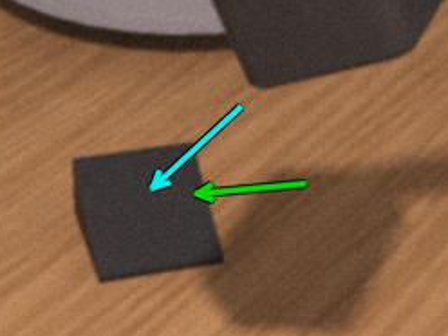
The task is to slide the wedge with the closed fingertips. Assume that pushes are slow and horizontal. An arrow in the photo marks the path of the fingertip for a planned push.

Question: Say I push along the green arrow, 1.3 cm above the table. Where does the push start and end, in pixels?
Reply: From (303, 183) to (196, 193)

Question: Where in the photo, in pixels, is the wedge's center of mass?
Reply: (143, 209)

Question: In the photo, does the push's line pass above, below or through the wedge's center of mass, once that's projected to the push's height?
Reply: Through it

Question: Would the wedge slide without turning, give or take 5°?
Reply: Yes.
